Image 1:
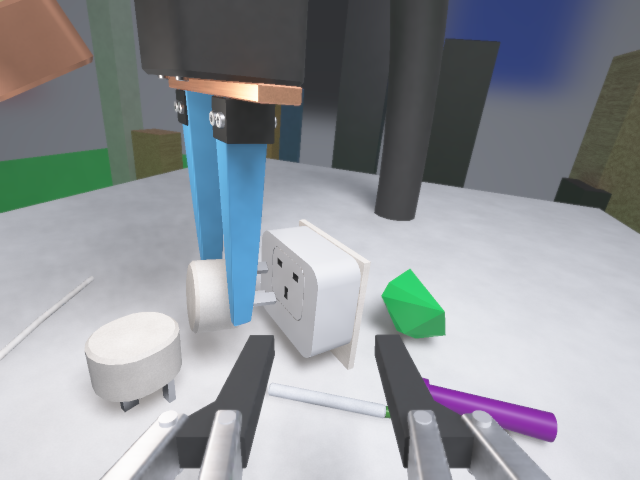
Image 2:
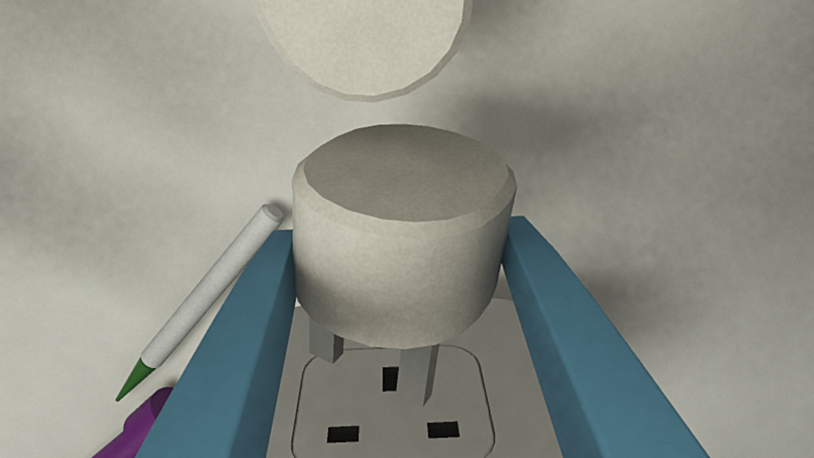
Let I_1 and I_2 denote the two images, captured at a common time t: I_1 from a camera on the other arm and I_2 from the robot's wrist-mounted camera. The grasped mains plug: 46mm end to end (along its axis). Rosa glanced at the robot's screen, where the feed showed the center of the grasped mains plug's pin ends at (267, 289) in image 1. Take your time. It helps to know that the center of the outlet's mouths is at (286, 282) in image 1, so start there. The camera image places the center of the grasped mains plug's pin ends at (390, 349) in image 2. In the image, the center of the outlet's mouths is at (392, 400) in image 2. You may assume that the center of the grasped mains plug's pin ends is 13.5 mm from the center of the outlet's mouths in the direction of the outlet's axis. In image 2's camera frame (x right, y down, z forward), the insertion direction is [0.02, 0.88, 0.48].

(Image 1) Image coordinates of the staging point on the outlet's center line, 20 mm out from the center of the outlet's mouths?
(257, 288)
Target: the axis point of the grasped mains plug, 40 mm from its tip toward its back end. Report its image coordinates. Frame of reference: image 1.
(201, 296)
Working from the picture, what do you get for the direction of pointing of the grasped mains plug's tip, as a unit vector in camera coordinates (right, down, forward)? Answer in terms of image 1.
[0.88, -0.04, 0.47]
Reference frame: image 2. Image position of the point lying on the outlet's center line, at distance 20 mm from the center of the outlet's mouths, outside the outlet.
(389, 332)
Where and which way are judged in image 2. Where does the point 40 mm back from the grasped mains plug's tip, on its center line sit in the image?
(405, 194)
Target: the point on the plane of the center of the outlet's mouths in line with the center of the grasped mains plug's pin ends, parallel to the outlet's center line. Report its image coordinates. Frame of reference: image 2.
(392, 393)
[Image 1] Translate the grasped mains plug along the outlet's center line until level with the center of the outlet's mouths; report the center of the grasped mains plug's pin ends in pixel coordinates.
(286, 285)
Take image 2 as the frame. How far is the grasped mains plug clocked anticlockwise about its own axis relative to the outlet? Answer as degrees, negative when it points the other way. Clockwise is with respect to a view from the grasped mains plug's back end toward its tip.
-31
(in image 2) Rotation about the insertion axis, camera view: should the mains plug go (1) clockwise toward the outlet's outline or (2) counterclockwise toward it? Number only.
2
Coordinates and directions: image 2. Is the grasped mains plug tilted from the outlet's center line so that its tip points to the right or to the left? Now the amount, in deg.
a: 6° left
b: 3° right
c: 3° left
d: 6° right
a
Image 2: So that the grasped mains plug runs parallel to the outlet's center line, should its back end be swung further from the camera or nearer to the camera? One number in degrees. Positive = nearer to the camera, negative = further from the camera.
-4
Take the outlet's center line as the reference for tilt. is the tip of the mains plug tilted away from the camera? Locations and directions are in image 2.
yes
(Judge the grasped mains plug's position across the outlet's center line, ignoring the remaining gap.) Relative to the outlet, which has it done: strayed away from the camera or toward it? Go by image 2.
away
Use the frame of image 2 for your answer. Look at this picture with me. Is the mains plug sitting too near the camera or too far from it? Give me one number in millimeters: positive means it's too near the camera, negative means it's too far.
-2.3 mm
